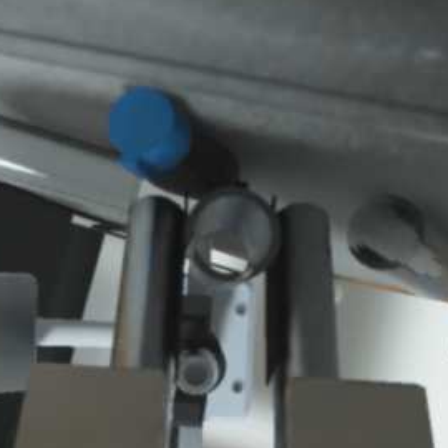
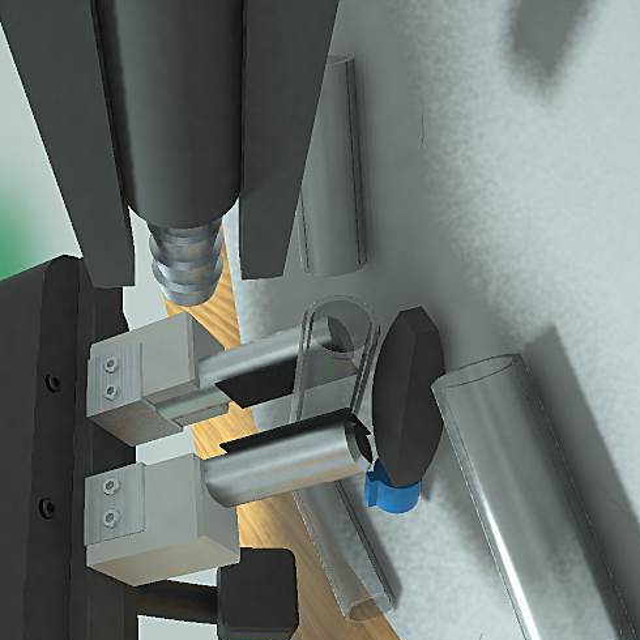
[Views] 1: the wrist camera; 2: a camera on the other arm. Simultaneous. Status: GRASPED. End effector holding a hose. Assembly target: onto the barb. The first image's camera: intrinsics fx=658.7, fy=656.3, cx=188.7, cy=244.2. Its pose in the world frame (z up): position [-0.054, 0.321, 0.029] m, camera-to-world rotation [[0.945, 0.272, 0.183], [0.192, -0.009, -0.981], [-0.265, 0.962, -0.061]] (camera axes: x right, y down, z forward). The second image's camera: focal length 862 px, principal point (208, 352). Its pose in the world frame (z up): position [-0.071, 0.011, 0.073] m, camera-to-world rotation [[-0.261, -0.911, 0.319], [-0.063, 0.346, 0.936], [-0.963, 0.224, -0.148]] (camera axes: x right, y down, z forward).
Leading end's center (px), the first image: (221, 256)
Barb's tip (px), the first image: (195, 374)
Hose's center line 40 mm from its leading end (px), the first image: (230, 239)
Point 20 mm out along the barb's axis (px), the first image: (194, 382)
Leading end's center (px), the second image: (341, 326)
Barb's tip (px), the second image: (188, 284)
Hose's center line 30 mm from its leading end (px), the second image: (326, 398)
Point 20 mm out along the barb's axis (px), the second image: (193, 346)
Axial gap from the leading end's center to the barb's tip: 23 mm
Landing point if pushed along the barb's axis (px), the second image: (354, 254)
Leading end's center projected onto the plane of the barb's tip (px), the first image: (219, 262)
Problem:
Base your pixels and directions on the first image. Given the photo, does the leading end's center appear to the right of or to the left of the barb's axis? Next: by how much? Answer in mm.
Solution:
Right, 6 mm
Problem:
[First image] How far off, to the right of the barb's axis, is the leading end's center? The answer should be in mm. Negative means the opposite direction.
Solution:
6
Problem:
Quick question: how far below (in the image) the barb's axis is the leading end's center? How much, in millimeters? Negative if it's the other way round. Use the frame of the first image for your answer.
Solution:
-30
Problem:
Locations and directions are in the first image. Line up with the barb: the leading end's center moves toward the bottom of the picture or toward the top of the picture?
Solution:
Down
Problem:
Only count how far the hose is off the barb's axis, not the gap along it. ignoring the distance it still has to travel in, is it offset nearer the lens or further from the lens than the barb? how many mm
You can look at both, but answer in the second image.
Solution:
further from the lens, 9 mm
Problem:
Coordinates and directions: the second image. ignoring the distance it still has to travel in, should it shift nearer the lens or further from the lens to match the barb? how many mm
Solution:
nearer the lens, 9 mm
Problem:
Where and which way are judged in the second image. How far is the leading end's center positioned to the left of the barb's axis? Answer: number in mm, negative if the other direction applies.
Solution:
-29
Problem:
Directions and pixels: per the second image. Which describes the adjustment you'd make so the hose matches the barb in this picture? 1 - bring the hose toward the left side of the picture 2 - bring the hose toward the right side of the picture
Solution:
1
